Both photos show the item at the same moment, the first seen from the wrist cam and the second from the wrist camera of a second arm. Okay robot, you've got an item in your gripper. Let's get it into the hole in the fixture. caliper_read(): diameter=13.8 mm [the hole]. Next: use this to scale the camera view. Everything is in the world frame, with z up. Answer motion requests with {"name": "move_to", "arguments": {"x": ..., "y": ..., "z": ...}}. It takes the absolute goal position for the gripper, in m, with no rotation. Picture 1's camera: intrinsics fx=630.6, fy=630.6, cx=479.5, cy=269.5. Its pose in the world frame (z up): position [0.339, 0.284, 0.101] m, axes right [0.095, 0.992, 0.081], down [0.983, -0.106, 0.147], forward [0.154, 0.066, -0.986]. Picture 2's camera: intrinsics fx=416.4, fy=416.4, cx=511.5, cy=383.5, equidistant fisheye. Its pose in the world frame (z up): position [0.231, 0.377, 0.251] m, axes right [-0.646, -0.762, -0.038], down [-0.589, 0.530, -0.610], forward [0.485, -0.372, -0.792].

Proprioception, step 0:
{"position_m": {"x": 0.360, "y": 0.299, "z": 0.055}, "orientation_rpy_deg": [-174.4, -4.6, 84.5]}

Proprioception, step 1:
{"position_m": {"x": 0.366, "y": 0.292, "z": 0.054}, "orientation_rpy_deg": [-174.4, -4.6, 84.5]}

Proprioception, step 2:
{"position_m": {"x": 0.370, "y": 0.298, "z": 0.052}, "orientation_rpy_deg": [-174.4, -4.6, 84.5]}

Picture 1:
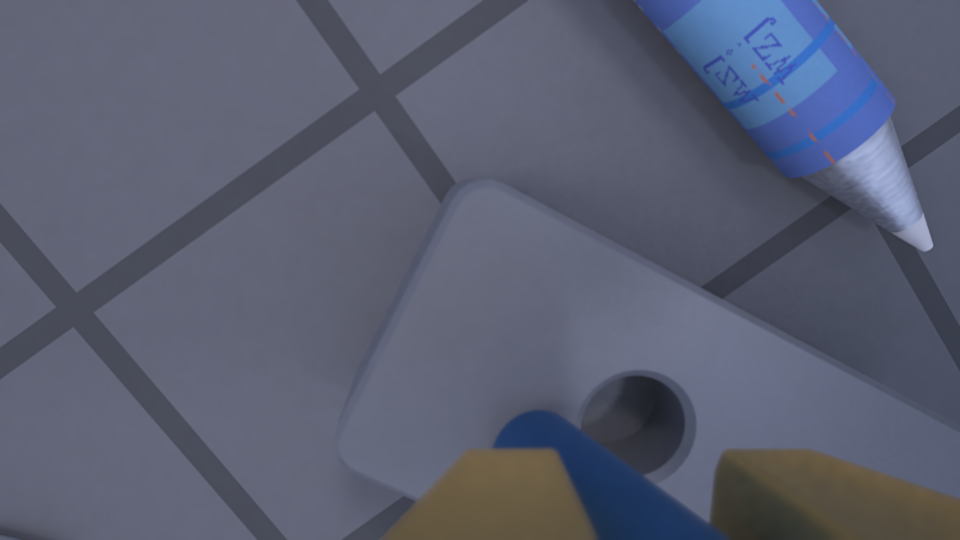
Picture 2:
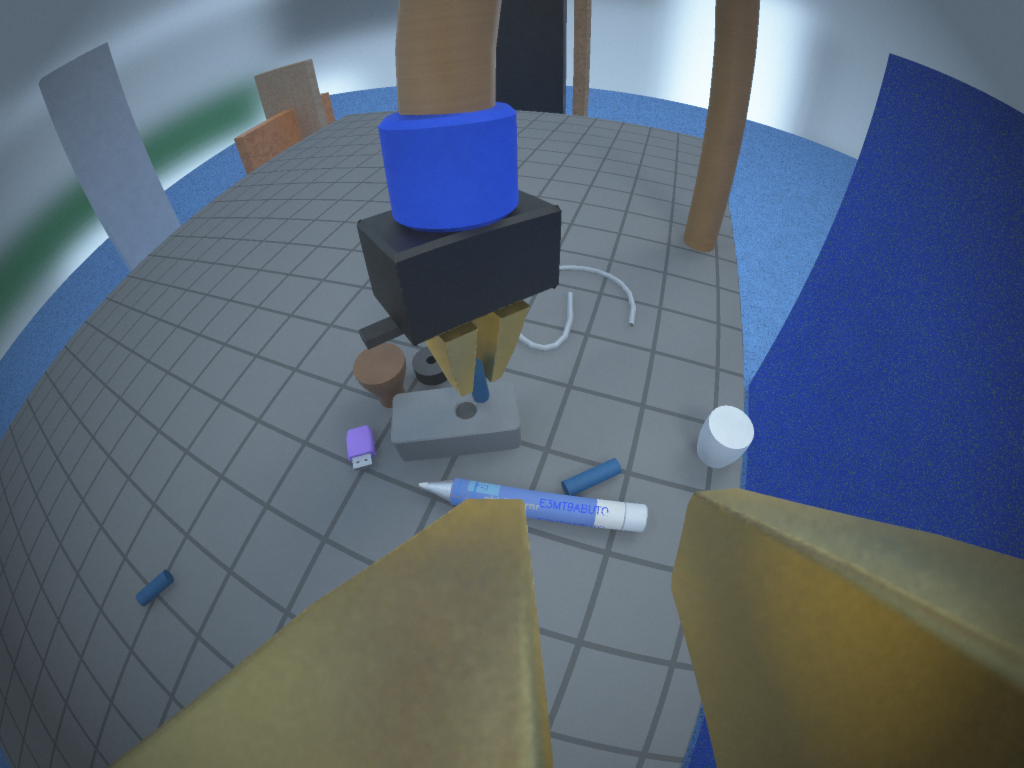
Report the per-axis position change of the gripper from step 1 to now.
{"x": 0.004, "y": 0.006, "z": -0.002}
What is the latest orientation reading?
[-174.4, -4.6, 84.5]
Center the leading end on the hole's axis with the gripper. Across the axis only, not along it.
{"name": "move_to", "arguments": {"x": 0.370, "y": 0.311, "z": 0.052}}
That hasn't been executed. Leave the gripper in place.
{"name": "move_to", "arguments": {"x": 0.370, "y": 0.298, "z": 0.052}}
